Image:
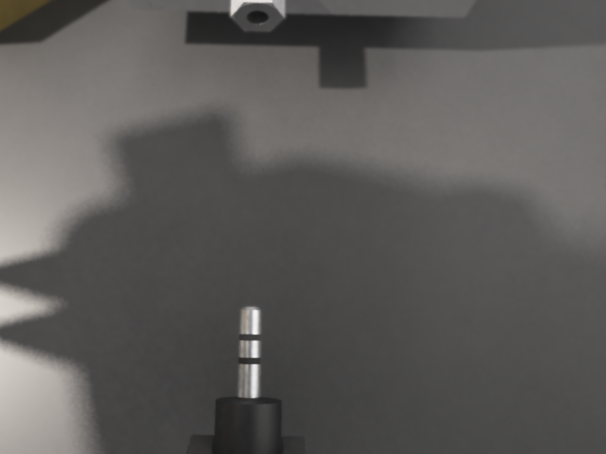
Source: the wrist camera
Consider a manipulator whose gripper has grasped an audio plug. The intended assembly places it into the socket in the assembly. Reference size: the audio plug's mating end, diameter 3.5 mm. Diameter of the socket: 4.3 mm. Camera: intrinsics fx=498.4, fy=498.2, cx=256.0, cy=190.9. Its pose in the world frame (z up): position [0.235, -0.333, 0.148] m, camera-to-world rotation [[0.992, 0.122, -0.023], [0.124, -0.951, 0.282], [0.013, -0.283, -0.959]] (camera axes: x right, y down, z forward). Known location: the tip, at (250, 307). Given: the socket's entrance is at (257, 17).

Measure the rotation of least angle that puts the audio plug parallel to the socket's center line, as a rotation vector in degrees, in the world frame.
[0, 0, 0]

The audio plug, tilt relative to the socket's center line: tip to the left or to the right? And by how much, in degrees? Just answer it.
0 deg

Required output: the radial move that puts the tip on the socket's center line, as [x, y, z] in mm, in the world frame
[0.2, 0.0, 0.2]

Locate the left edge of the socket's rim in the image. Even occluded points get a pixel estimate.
(246, 17)

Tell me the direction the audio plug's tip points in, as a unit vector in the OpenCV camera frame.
[0.02, -0.96, 0.28]

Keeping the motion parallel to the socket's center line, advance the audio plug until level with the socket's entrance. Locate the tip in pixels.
(256, 17)

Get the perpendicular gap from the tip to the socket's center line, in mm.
0.2 mm
